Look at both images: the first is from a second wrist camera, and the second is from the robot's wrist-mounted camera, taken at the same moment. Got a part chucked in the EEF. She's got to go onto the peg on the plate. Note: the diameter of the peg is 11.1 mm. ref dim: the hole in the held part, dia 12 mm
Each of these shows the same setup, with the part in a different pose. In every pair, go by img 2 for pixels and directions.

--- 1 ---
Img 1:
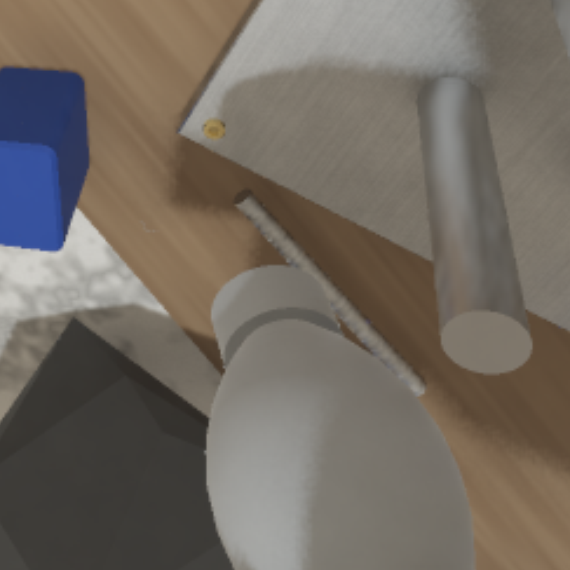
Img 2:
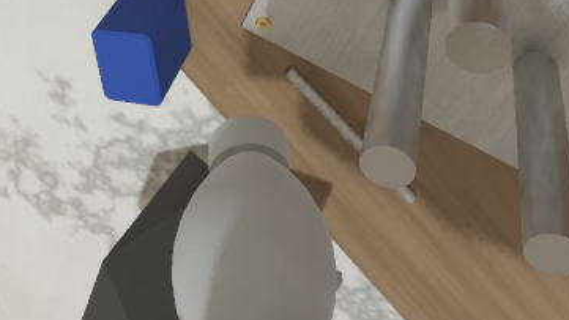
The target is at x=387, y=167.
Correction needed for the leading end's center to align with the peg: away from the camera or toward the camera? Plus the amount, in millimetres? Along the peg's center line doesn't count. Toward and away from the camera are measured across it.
toward, 4 mm
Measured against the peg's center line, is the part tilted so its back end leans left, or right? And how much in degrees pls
right, 17°
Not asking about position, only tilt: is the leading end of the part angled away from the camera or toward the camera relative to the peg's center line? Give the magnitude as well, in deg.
away, 4°
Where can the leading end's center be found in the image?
x=248, y=144

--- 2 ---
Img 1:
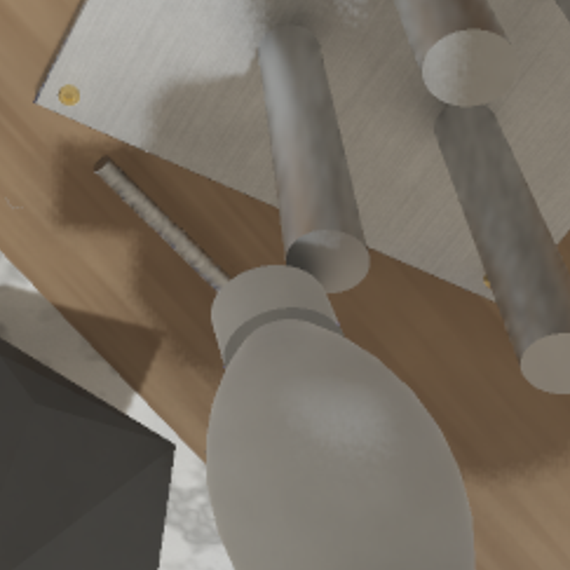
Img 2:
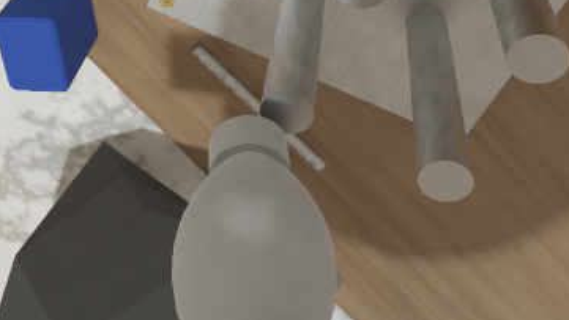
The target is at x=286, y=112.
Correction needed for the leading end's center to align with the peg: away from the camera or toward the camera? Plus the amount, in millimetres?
toward, 7 mm
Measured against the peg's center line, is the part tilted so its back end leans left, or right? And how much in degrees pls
right, 10°
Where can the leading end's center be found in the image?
x=248, y=144

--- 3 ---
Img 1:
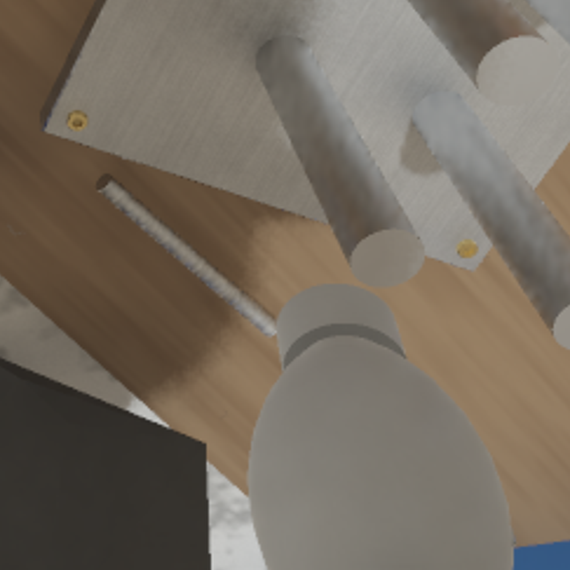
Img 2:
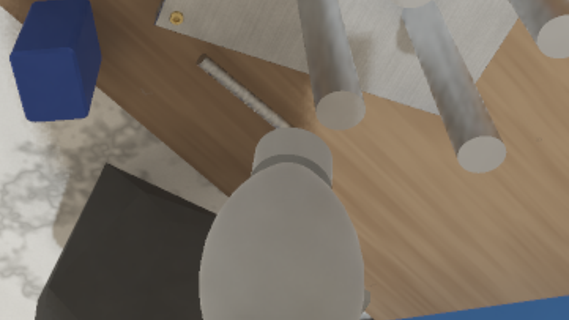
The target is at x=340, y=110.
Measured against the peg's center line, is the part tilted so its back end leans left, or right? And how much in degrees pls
left, 9°
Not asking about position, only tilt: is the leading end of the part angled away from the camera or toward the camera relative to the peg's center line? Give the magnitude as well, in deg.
away, 4°
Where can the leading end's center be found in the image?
x=293, y=157

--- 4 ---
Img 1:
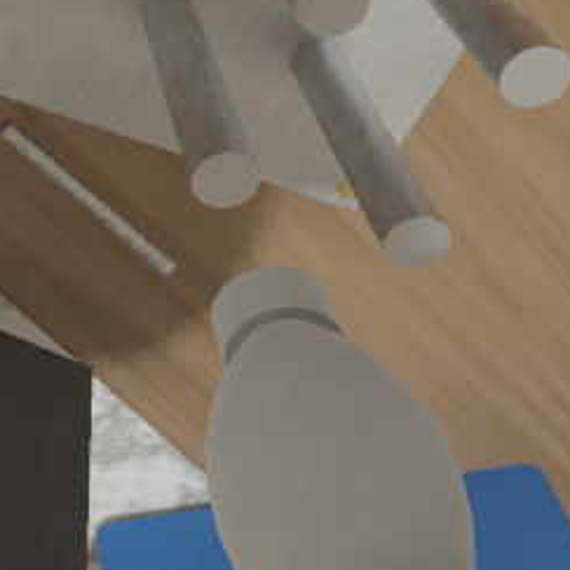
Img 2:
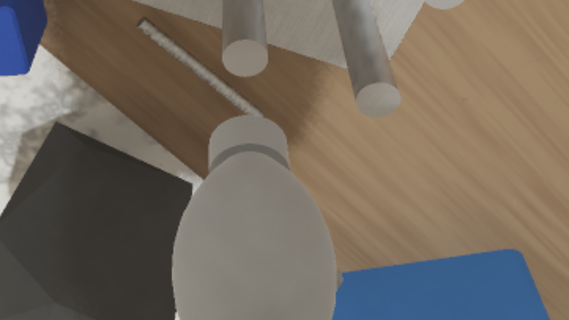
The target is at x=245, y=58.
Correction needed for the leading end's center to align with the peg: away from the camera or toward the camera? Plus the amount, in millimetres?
0 mm
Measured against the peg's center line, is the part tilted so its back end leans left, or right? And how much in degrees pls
0°
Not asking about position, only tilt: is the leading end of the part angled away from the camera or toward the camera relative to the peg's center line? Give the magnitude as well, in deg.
0°
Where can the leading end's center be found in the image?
x=248, y=144
